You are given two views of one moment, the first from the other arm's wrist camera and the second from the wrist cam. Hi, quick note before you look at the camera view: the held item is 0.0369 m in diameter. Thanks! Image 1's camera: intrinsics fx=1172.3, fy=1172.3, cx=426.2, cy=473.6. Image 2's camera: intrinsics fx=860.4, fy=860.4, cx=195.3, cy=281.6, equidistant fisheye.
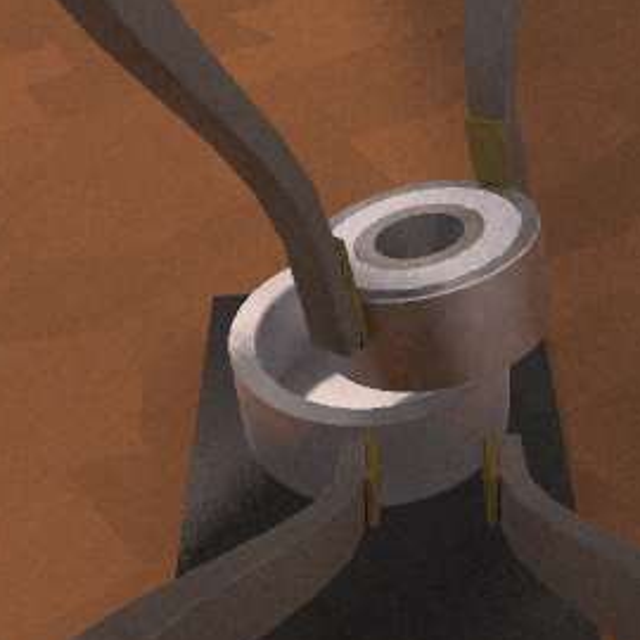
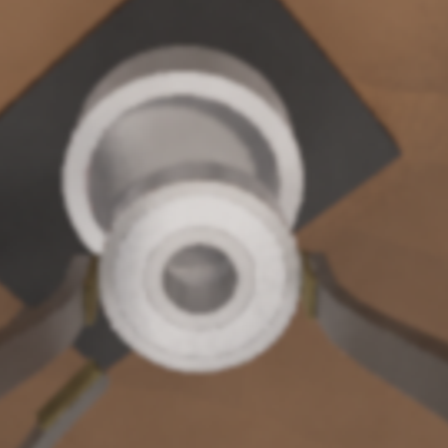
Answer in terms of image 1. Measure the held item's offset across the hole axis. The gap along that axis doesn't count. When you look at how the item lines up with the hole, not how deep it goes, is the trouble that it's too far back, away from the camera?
No

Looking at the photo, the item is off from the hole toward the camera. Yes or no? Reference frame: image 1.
Yes

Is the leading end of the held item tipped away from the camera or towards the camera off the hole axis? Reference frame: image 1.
Towards

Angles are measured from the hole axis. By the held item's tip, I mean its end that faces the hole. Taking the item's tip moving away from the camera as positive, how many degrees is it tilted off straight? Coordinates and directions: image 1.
-7°

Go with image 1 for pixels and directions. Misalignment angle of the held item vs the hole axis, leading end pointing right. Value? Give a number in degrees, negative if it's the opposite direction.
+8
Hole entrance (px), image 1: (369, 329)
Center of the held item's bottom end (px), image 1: (437, 323)
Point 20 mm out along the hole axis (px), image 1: (360, 226)
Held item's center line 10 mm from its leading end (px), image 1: (426, 269)
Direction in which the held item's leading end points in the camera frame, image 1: [0.19, 0.76, 0.62]
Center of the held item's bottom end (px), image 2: (199, 251)
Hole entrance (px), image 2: (182, 186)
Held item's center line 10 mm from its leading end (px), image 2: (199, 268)
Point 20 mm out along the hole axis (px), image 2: (181, 235)
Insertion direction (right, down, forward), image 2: [0.00, -0.52, 0.85]
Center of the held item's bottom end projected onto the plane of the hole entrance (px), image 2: (199, 240)
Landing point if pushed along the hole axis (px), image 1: (438, 346)

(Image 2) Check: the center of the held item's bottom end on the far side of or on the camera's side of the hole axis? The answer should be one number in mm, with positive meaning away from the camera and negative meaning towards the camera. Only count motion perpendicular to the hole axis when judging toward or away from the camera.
+12.0
